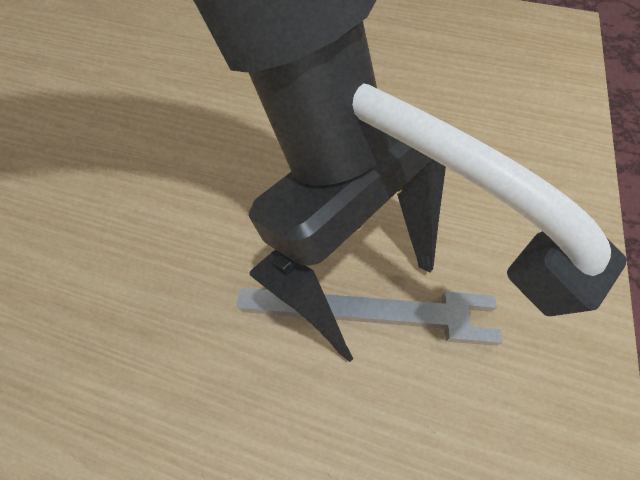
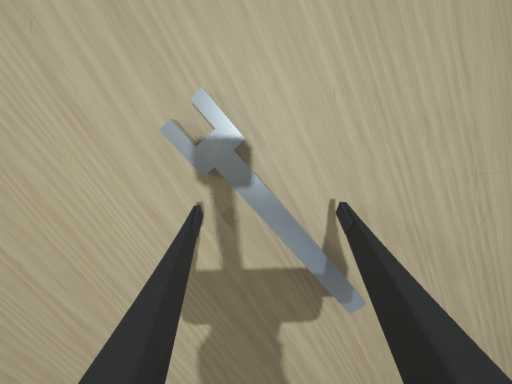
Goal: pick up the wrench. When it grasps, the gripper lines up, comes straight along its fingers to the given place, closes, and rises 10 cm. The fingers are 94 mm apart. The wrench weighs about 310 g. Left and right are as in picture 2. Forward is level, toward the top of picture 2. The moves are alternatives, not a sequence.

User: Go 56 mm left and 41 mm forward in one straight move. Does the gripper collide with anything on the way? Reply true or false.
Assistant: false

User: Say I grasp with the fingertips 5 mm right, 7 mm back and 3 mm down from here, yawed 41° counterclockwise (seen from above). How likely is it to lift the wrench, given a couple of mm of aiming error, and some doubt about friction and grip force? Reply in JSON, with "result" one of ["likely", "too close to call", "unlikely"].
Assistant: {"result": "likely"}

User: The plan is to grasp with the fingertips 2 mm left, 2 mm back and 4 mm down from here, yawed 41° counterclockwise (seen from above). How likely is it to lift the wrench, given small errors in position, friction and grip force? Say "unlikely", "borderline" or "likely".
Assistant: likely

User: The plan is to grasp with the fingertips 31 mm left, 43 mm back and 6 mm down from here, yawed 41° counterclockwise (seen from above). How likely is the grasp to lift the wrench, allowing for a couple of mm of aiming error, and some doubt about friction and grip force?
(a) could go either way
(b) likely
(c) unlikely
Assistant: c

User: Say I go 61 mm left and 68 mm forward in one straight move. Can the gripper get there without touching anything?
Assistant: Yes.

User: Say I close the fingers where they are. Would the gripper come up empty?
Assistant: Yes
